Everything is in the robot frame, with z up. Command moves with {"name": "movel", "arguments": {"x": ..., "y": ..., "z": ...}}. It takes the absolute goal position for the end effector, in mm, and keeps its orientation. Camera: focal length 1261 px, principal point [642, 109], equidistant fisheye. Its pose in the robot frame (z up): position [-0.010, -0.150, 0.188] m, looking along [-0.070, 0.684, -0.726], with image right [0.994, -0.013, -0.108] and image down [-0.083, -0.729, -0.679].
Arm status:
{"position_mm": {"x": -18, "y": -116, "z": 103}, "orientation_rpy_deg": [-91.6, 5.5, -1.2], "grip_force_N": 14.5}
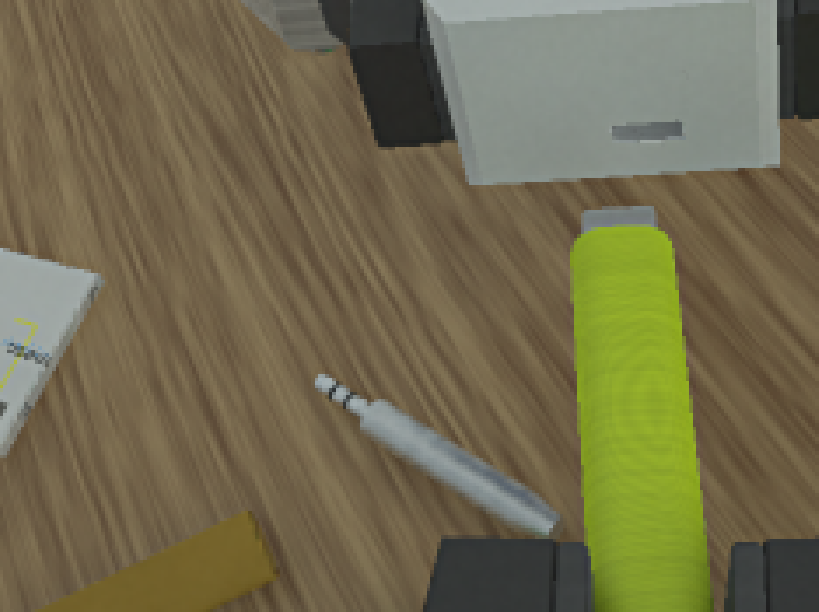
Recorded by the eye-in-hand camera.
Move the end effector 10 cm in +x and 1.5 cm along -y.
{"name": "movel", "arguments": {"x": 82, "y": -131, "z": 103}}
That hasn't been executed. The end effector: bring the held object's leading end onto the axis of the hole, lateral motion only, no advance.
{"name": "movel", "arguments": {"x": -15, "y": -116, "z": 104}}
